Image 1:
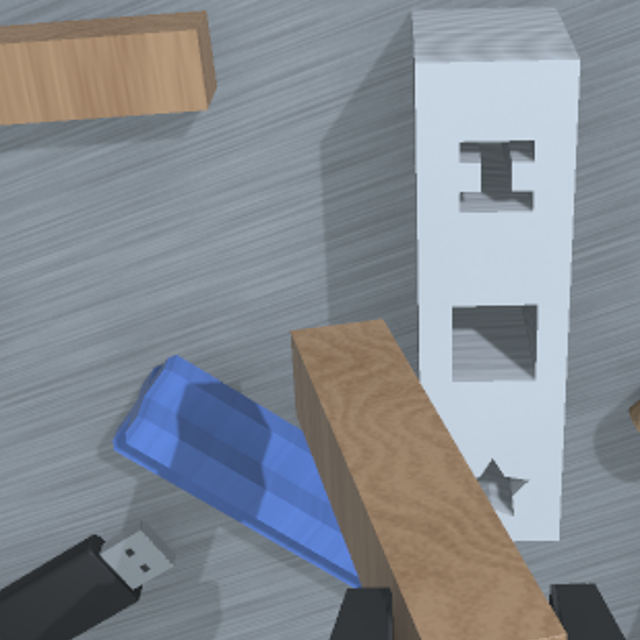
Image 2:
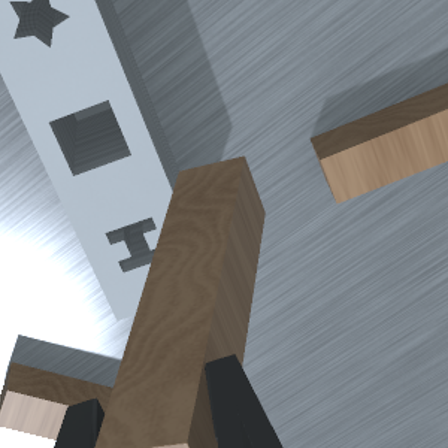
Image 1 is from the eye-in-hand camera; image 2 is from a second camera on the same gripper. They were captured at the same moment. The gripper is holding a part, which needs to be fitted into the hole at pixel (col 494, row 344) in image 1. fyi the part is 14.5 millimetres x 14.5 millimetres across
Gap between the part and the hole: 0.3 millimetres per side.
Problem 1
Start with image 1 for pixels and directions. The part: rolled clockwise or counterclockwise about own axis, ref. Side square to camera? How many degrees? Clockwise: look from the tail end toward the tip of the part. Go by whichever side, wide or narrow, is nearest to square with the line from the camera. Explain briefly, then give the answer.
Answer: Across its tip, its midline runs from (293, 372) to (384, 360)
Square to the camera, that would run from (296, 386) to (380, 346)
So it's rolled about 20° clockwise
=> 20° clockwise
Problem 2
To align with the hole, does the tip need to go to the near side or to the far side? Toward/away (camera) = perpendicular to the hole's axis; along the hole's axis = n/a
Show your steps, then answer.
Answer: Image 1: tip at (338, 366), hole at (494, 344)
Image 2: tip at (222, 191), hole at (90, 138)
Let g be the gap along the axis, d the offset away from image 1's camera, and s the offset to the right in image 1
s ≈ -26.0 mm
In image 1 it looks -0.1 mm out along the axis: 0.46 g + 0.88 d + 0.11 s = -0.1
In image 2 it looks 10.2 mm out along the axis: 0.39 g - 0.83 d + 0.39 s = 10.2
Solving: g = 27.8 mm, d = -11.4 mm
=> Far side
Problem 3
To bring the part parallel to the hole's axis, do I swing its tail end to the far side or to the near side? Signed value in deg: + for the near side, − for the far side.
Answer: -1
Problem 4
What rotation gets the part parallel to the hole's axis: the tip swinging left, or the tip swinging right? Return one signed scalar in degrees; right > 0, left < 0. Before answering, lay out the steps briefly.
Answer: Tip at (338, 366)
50 mm back along its center line: (422, 542)
If it were straight, that would be at (324, 558)
The difference has a component of 98.5 px right
At about 8.12 px/mm, that's 98.5 / 8.12 = 12.1 mm
Its tail end leans asin(12.1 / 50) = 14° that way, so its tip points left
=> 14
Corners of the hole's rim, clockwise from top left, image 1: (451, 306), (538, 304), (535, 380), (451, 382)
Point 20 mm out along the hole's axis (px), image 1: (502, 399)
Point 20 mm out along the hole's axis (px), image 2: (89, 174)
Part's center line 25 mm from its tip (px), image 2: (207, 260)
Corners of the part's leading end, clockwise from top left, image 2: (179, 171), (244, 155), (265, 212), (201, 226)
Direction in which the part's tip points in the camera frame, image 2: [0.22, -0.55, 0.80]
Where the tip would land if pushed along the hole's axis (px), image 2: (209, 140)
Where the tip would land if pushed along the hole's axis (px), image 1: (344, 291)
